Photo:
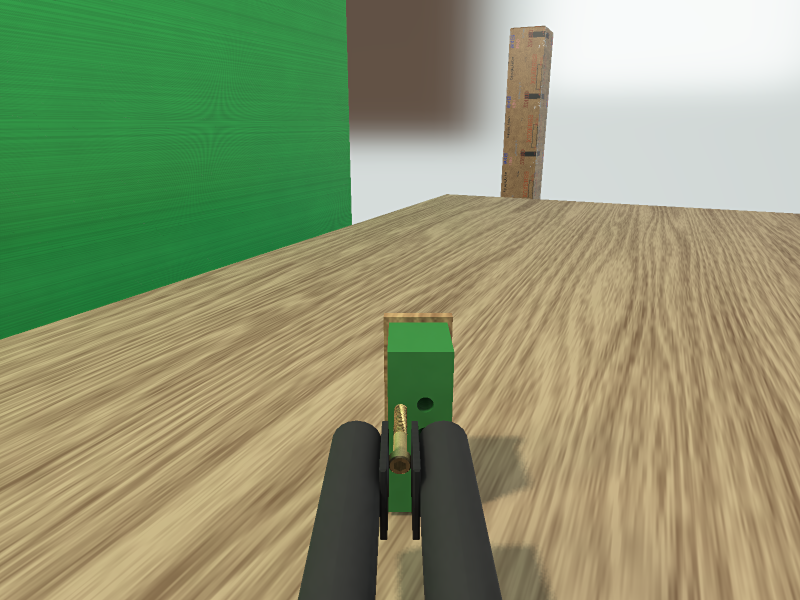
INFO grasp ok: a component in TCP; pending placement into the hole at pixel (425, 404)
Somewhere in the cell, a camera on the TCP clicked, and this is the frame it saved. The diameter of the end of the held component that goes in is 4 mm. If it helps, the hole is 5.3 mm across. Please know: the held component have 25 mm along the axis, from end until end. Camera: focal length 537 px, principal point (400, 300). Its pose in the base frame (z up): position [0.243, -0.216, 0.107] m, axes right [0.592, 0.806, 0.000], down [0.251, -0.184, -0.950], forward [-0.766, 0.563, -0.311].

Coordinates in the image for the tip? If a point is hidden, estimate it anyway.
(400, 409)
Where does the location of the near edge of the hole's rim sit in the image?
(425, 397)
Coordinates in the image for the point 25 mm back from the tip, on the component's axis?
(399, 465)
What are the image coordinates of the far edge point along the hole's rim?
(425, 412)
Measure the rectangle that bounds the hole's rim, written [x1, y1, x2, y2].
[417, 397, 433, 412]
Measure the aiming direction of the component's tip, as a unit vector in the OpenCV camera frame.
[0.01, -0.41, 0.91]
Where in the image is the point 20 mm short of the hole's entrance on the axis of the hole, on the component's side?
(428, 440)
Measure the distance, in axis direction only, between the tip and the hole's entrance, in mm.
3.1 mm
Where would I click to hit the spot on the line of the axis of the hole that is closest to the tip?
(425, 409)
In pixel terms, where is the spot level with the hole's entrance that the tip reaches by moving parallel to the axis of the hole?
(400, 404)
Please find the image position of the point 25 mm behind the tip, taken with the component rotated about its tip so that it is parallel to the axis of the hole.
(400, 456)
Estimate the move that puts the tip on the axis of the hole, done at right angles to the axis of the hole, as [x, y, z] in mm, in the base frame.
[4.6, 6.2, -0.3]
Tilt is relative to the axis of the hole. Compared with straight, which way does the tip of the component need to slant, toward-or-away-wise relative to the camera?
Away from the camera
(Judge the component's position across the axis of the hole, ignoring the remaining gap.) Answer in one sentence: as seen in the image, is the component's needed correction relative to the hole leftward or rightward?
Its needed correction is rightward.
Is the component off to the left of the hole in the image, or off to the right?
It's off to the left.
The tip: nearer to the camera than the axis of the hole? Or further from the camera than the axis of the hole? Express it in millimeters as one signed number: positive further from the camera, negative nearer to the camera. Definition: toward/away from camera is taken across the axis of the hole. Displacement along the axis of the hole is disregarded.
-0.7
